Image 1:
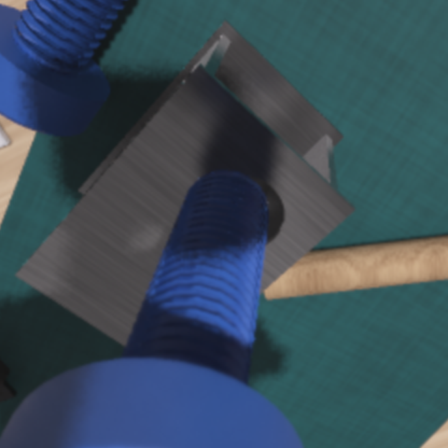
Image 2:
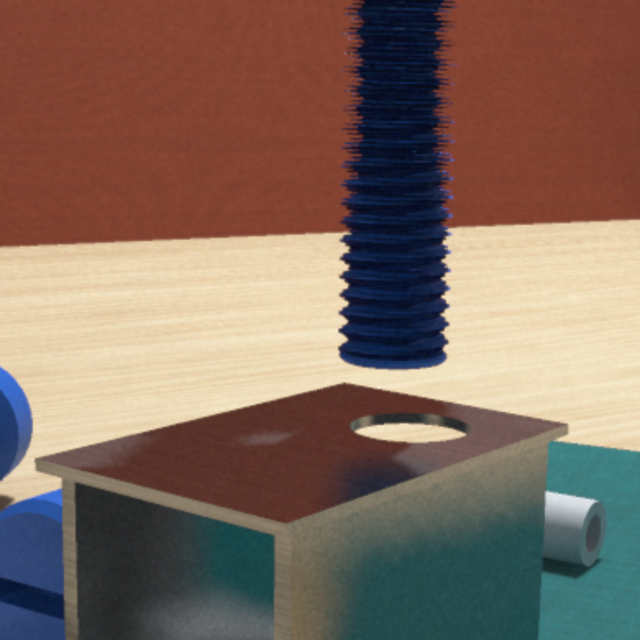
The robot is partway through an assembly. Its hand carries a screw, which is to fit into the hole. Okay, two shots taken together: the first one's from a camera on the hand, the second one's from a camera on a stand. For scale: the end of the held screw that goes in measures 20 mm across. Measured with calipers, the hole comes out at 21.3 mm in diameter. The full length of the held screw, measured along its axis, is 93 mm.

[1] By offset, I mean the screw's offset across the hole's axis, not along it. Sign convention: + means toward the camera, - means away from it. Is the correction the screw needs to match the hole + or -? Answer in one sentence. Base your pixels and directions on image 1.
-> The correction is -.
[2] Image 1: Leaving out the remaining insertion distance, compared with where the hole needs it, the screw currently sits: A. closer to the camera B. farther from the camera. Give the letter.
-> A
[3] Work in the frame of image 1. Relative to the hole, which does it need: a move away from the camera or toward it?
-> away
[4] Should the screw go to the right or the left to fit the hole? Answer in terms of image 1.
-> It should go to the right.
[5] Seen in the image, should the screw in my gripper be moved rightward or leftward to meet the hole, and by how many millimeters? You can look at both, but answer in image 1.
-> Rightward, 4.0 mm
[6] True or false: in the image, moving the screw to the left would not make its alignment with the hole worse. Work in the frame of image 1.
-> False
